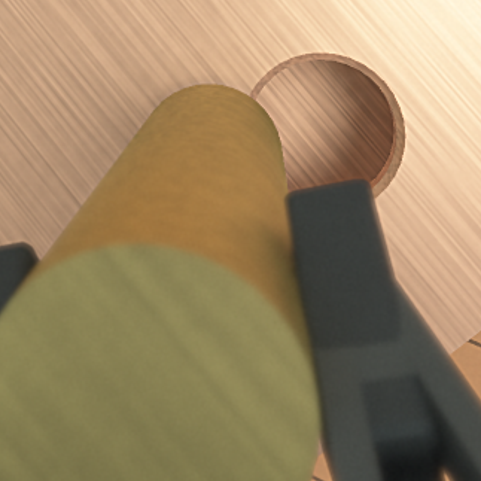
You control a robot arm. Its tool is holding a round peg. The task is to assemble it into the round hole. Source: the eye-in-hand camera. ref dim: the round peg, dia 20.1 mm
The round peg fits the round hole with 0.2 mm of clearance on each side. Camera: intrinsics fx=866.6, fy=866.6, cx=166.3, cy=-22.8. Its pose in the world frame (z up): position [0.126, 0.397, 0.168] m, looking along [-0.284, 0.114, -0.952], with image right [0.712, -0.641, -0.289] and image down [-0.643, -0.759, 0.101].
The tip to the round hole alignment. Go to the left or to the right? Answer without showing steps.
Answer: right

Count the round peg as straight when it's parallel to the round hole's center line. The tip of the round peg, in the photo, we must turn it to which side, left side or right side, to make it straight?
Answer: right

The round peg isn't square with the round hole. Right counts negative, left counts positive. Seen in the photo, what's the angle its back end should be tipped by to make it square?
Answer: 3°

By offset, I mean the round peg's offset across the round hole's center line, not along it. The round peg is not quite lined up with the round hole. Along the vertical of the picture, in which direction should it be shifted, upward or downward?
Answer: Upward

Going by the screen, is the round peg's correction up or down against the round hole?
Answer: The correction is up on the screen.

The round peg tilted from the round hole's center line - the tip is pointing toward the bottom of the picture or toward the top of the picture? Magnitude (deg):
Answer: 2° up

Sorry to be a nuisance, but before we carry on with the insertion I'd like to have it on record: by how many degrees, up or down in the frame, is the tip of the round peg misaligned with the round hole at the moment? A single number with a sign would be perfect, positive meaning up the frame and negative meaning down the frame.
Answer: +2°

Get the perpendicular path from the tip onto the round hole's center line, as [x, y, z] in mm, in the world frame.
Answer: [13.5, -7.7, -2.6]

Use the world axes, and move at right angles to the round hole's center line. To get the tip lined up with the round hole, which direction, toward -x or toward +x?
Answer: +x

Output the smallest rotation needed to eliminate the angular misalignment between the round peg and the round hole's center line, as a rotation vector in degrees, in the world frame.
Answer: [-3, -1, 1]
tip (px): (209, 156)
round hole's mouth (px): (321, 134)
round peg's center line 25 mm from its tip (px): (197, 204)
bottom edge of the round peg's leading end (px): (210, 227)
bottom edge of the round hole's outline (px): (322, 208)
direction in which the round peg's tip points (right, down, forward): [0.10, -0.01, 0.99]
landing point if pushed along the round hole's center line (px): (211, 153)
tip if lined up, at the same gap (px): (322, 136)
